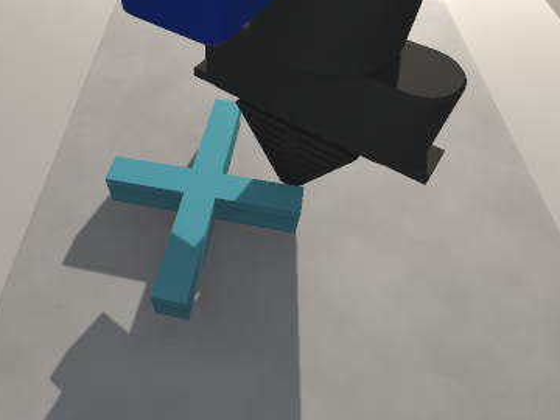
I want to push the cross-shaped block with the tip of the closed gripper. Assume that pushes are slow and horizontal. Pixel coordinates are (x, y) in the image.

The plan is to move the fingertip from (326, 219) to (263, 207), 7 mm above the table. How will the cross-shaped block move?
It slides along with almost no turn.
